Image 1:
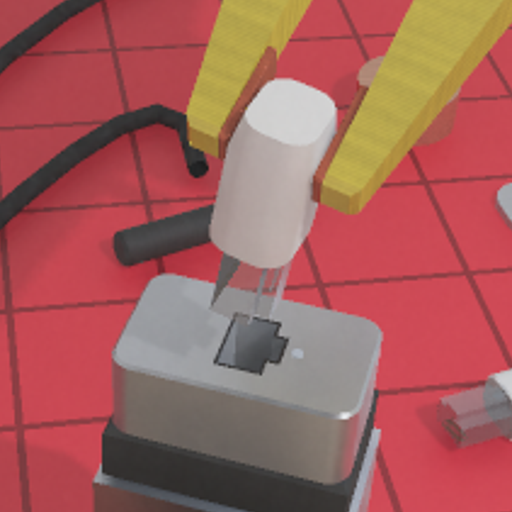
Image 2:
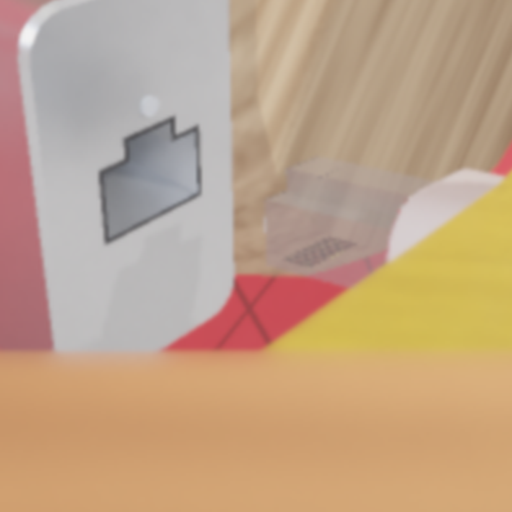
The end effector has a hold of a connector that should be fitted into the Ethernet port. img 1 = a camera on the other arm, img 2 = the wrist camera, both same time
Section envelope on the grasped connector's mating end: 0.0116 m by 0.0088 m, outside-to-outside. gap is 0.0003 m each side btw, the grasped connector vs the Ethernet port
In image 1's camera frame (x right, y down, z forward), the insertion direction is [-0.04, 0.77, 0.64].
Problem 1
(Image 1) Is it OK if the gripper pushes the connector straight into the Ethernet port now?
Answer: Not yet. Tilt the connector's tail end 7° left and 5° to the far side, pivoting on its tip. Turn it 8° counterclockwise, as seen from its tail end. Move the connector 1.3 mm right and 5.1 mm to the far side. Then slide it straight in.
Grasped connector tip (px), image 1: (243, 296)
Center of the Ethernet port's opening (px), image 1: (247, 343)
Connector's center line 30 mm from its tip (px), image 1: (279, 155)
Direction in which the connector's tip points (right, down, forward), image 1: [-0.16, 0.69, 0.70]
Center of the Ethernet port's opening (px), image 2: (152, 183)
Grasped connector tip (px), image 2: (301, 215)
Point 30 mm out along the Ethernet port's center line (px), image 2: (396, 296)
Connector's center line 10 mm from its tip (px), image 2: (387, 236)
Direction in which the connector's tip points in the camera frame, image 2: [-0.87, -0.22, 0.44]
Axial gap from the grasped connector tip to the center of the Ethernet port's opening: 14.7 mm
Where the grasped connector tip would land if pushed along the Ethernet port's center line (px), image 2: (190, 166)
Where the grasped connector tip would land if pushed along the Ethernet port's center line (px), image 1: (238, 363)
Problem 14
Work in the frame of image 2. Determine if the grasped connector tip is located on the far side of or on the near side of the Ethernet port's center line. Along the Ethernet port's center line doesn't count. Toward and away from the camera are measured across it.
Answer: Far side
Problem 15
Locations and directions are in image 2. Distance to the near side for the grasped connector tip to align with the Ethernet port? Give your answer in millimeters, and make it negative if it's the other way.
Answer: 4.2
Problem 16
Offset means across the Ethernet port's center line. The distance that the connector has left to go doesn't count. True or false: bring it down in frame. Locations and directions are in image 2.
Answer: True
